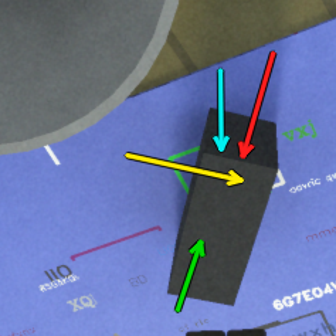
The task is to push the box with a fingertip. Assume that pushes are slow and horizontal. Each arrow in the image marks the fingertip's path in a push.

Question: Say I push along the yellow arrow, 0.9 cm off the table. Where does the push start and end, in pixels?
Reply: From (127, 155) to (240, 180)

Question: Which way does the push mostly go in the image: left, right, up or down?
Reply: right

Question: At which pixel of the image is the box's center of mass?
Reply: (221, 207)

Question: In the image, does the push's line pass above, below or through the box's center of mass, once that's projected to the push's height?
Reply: Above it

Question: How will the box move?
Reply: It slides, and turns clockwise by about 35° (seen from above).
